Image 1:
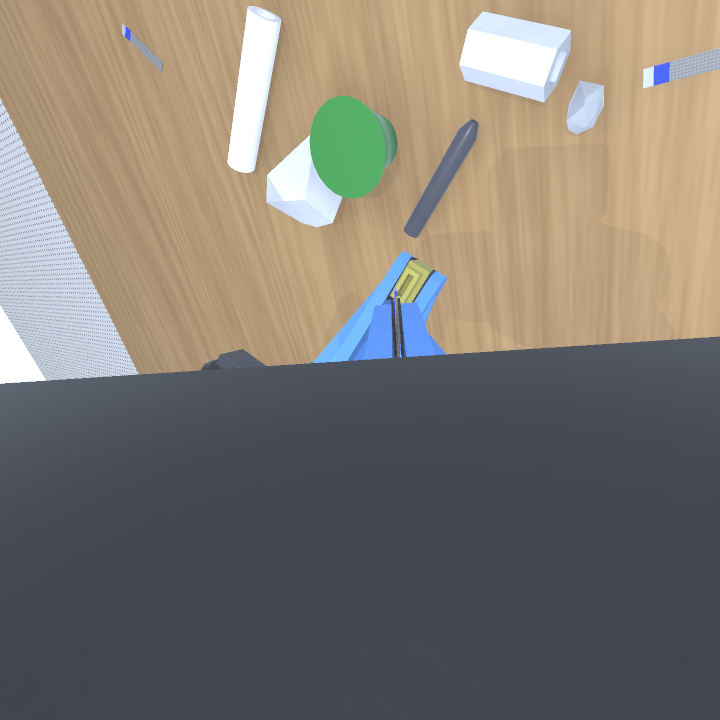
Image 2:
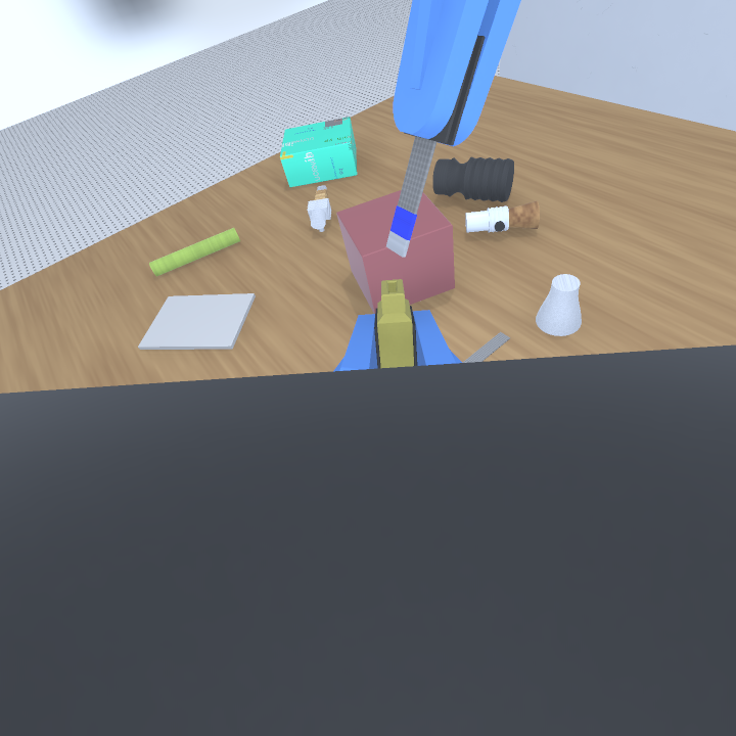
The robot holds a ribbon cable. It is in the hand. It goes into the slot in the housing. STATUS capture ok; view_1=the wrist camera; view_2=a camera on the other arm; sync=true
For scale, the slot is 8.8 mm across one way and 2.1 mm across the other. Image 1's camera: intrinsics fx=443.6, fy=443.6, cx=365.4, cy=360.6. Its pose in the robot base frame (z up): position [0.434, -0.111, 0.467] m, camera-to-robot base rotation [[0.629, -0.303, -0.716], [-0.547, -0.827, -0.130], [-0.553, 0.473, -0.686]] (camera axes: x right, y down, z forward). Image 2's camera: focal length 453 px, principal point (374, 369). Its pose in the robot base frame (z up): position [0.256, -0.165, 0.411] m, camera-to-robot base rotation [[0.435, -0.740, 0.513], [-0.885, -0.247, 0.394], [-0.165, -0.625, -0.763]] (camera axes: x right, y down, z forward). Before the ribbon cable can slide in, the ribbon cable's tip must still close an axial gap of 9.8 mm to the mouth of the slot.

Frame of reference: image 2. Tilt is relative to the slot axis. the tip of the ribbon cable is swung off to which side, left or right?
left
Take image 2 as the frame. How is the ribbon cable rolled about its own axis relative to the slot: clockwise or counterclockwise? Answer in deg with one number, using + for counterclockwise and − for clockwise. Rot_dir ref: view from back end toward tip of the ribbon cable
29
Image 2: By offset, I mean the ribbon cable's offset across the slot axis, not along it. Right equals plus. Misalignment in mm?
1.4 mm
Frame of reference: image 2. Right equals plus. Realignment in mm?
-1.4 mm
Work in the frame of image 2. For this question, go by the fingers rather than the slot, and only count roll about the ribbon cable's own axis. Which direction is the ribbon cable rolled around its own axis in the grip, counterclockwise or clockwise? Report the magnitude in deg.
clockwise, 4°
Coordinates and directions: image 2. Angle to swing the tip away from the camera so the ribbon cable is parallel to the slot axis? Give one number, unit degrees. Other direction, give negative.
1
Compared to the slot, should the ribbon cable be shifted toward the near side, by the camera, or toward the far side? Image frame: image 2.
Toward the far side, 3.7 mm.
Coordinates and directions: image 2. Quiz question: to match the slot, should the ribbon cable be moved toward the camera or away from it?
Away from it
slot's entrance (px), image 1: (404, 285)
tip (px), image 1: (395, 298)
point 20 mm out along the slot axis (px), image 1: (389, 290)
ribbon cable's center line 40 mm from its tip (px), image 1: (398, 337)
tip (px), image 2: (395, 251)
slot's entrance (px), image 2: (392, 286)
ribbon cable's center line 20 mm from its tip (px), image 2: (418, 164)
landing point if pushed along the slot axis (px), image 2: (397, 290)
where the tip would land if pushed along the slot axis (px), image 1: (402, 296)
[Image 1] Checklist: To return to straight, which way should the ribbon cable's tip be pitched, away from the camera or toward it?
The tip should be pitched 13° toward the camera.
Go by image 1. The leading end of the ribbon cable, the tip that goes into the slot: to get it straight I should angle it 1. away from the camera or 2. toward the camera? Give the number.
2
